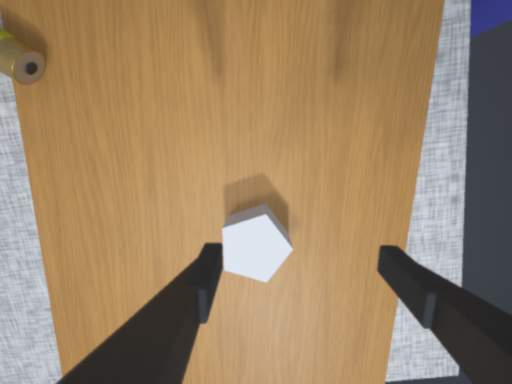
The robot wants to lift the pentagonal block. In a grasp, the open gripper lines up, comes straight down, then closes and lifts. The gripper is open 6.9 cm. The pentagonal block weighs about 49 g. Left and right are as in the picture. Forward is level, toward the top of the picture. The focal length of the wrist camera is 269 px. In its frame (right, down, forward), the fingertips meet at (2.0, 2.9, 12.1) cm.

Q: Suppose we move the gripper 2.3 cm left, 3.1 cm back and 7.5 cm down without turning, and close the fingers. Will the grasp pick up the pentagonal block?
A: Yes.

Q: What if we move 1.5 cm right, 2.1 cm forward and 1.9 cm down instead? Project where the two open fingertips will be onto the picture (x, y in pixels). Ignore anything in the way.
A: (256, 200) and (395, 202)

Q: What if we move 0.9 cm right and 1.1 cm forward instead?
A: (242, 232) and (401, 234)
